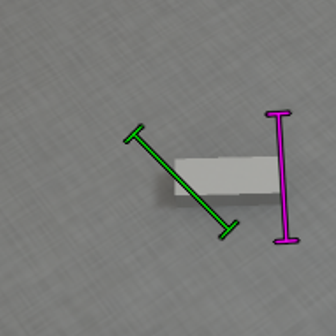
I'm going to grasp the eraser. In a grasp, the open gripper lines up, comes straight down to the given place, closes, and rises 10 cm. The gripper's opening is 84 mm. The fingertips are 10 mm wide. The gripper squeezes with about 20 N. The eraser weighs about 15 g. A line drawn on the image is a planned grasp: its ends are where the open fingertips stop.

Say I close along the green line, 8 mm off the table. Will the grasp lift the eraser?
No
